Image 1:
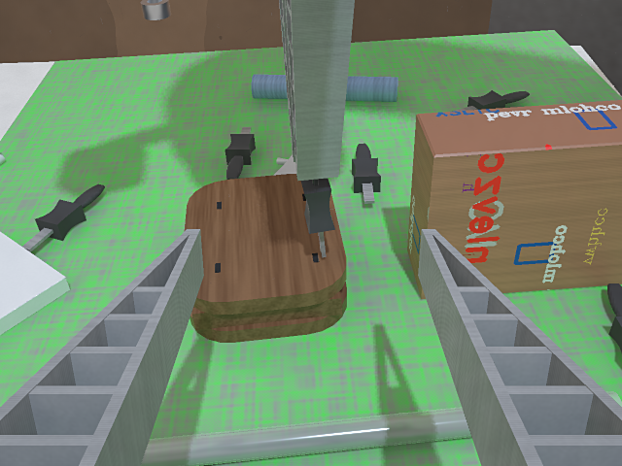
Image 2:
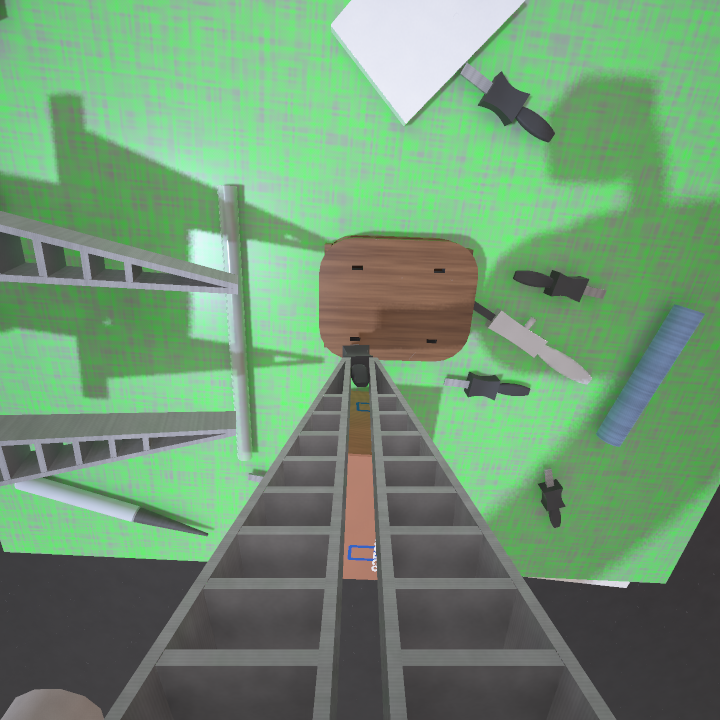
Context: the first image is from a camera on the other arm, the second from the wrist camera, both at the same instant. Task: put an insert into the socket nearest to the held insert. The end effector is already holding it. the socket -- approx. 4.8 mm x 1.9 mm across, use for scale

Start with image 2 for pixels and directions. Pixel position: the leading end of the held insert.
[354, 345]
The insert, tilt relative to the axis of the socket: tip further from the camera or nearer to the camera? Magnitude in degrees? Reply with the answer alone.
further, 3 degrees
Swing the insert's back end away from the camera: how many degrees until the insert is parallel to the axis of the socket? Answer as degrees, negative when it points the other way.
3
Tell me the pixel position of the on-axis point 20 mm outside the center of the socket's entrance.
[355, 354]
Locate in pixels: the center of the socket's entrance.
[355, 339]
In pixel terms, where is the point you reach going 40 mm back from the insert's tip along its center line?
[360, 378]
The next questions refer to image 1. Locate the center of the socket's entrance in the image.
[315, 257]
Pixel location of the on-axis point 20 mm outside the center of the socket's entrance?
[312, 208]
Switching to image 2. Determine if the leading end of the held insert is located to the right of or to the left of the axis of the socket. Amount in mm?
left, 0.4 mm
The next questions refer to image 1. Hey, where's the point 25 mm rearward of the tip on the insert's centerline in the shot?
[316, 189]
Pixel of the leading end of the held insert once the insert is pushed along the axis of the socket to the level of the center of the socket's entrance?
[323, 257]
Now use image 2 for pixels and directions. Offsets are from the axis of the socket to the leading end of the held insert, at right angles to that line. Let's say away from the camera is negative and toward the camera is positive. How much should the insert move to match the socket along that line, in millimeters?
+2.5 mm
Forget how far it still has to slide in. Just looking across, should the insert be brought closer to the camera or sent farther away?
closer
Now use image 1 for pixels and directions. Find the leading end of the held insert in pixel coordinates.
[323, 253]
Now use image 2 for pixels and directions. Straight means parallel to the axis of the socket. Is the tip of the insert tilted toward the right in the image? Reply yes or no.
no
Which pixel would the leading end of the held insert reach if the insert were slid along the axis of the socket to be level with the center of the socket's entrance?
[354, 344]
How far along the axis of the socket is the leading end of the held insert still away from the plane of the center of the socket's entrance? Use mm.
1.6 mm
